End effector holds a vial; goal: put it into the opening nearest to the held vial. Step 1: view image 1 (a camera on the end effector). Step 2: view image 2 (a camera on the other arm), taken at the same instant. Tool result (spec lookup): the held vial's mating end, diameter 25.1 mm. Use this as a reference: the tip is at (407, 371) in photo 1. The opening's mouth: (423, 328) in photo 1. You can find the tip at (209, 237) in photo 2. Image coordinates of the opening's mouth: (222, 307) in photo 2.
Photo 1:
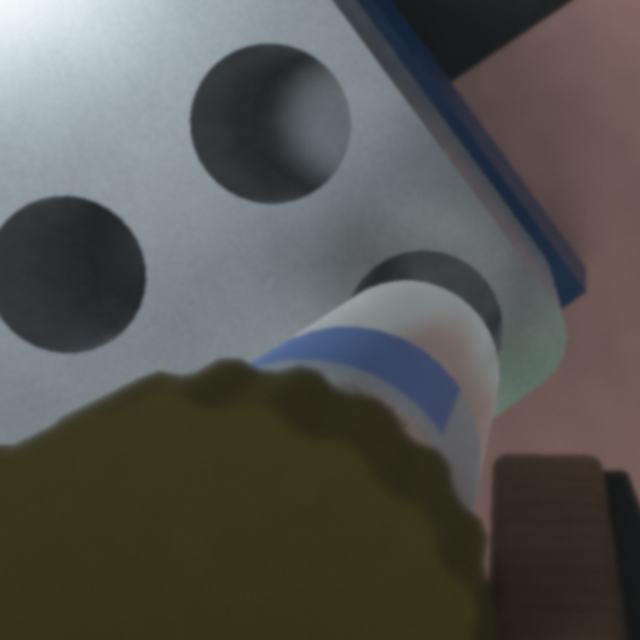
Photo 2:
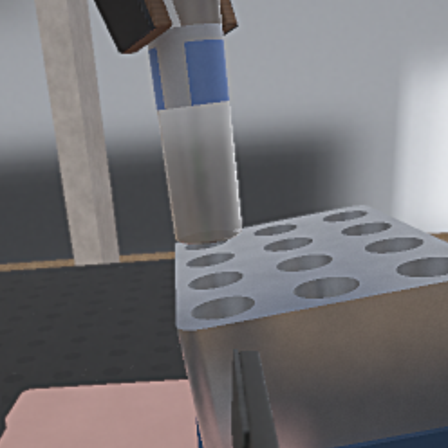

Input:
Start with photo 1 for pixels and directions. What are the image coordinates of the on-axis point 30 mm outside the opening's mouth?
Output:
(406, 373)
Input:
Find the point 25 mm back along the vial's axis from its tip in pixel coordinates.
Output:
(380, 411)
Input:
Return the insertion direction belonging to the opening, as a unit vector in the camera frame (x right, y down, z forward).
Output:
[-0.02, -0.08, 1.00]
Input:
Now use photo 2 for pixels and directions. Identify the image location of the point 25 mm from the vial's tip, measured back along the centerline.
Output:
(200, 167)
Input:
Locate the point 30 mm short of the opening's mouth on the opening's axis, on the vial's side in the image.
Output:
(208, 232)
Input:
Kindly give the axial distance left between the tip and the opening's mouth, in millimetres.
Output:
28.3
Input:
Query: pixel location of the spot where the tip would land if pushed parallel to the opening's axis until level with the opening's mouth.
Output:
(222, 307)
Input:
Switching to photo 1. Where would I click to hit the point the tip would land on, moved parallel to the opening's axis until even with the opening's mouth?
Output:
(423, 330)
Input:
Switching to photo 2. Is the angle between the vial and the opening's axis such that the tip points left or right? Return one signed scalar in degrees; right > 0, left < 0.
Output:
-4
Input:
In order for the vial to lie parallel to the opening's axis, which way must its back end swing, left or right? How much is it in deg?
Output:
4 degrees left
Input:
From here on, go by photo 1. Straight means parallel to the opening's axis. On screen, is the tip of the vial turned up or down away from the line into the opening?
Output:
down
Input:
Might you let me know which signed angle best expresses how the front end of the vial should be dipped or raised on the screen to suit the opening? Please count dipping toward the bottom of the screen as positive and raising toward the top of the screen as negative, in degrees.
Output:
-3°
